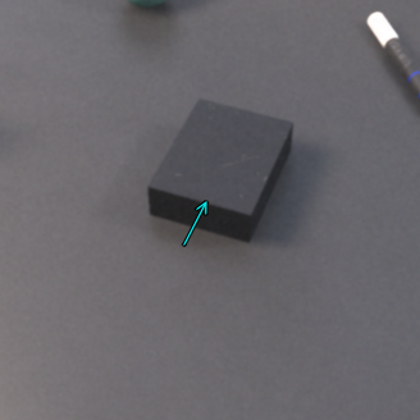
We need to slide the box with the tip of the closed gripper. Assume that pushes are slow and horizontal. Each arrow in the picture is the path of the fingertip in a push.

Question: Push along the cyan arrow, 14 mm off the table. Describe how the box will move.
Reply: It slides along with almost no turn.
